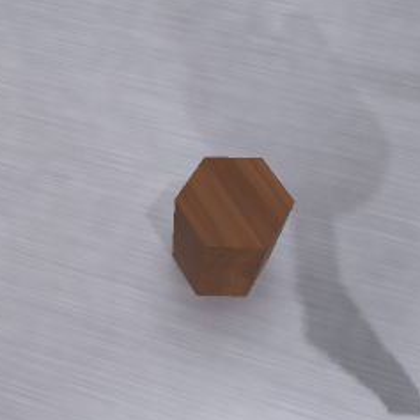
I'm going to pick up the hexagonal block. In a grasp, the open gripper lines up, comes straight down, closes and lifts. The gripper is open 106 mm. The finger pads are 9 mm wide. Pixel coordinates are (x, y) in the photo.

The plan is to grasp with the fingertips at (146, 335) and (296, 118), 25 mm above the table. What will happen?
It's held firmly, and lifts cleanly.
